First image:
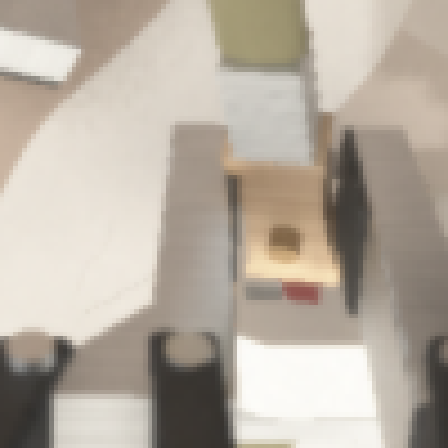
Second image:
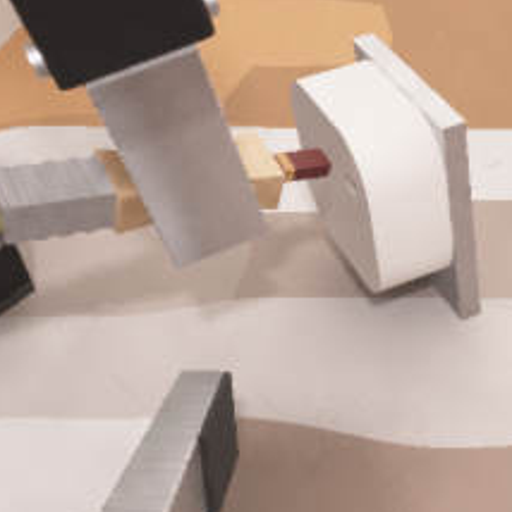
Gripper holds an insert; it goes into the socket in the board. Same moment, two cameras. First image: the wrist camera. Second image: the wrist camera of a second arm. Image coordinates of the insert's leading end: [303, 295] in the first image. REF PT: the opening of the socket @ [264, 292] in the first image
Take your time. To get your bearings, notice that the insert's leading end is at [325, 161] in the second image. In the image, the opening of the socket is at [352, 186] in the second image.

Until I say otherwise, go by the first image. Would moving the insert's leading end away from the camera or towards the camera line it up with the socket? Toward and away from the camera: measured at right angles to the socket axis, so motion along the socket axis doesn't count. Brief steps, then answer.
The first image: tip at [303, 295], socket at [264, 292]
The second image: tip at [325, 161], socket at [352, 186]
Let g be the gap along the axis, d the offset away from the first image's camera, and s the offset to the right in the first image
s ≈ 5.6 mm
In the first image it looks -0.3 mm out along the axis: 0.69 g + 0.72 d - 0.02 s = -0.3
In the second image it looks 3.1 mm out along the axis: 0.97 g + 0.15 d + 0.19 s = 3.1
Solving: g = 2.5 mm, d = -2.7 mm
Final answer: away
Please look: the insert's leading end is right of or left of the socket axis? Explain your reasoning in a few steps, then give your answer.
Tip at [303, 295], socket at [264, 292]
Gap along the axis ≈ 2.6 mm
Pushed straight in, it lands at [302, 307]
Its miss has a component of 38.7 px right
Scale that way ≈ 6.95 px/mm
Offset = 38.7 / 6.95 = 5.6 mm
Final answer: right
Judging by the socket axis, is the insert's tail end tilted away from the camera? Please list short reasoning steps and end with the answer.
If it were straight, the insert would be seen about 44° from end-on
It's seen about 28° from end-on
Its tail end leans 44 - 28 = 16° towards the camera, so its tip points away from the camera
Final answer: no
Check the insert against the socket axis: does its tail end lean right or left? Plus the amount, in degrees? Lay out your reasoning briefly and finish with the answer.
Tip at [303, 295]
50 mm back along its center line: [268, 82]
If it were straight, that would be at [313, 1]
The difference has a component of 43.5 px left
At about 8.65 px/mm, that's 43.5 / 8.65 = 5.0 mm
Its tail end leans asin(5.0 / 50) = 6° that way, so its tip points right
Final answer: left, 6°
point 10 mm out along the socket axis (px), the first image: [265, 242]
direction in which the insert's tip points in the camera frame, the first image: [0.15, 0.64, 0.76]
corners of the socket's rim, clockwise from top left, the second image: [344, 170], [356, 185], [359, 201], [347, 186]
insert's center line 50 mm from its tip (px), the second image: [37, 201]
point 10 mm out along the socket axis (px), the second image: [299, 203]
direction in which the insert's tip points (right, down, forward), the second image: [0.82, -0.20, 0.54]
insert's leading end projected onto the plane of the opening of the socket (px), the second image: [338, 157]
